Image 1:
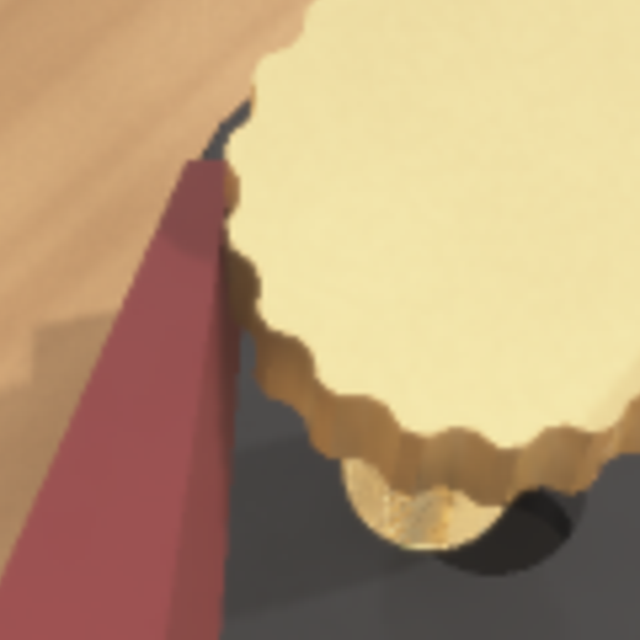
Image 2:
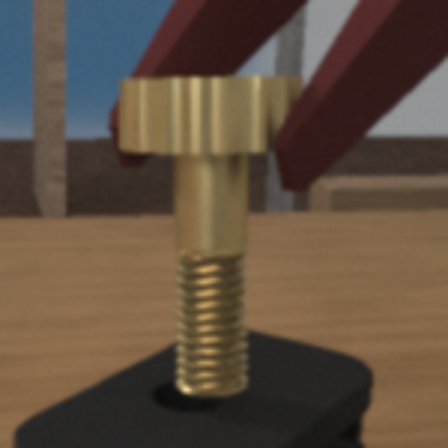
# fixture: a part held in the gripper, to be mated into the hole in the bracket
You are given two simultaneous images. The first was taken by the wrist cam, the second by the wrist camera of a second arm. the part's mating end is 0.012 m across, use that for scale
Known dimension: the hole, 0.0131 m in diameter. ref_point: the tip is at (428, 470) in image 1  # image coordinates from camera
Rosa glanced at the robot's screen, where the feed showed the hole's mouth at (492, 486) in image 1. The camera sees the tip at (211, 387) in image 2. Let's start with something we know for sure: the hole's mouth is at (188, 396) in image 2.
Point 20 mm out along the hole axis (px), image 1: (491, 374)
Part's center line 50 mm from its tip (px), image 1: (495, 191)
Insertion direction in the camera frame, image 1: [0.04, 0.41, 0.91]
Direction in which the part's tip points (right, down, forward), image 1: [-0.06, 0.35, 0.93]
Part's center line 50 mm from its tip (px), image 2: (210, 81)
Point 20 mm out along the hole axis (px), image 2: (193, 283)
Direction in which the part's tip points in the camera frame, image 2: [0.02, 0.98, 0.18]
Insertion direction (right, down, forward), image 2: [-0.02, 0.96, 0.29]
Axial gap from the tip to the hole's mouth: 2.8 mm
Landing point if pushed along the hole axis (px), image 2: (210, 402)
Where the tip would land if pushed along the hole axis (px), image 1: (429, 485)
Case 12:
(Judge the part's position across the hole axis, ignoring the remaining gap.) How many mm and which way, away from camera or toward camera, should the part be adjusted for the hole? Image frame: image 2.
2.3 mm away from the camera.
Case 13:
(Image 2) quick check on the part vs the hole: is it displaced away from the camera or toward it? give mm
toward the camera, 2.3 mm
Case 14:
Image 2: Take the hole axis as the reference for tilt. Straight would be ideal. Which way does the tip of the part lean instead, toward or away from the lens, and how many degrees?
Toward the lens, 6°
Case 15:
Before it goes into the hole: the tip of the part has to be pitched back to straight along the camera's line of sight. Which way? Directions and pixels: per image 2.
Away from the lens
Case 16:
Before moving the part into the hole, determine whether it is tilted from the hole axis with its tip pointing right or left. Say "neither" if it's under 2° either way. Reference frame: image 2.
Right
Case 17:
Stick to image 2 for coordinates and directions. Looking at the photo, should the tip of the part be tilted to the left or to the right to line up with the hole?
To the left.
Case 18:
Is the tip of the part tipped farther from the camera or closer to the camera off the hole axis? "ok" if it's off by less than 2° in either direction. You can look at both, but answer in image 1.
Farther
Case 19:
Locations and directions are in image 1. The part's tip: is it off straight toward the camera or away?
Away, by 4°.
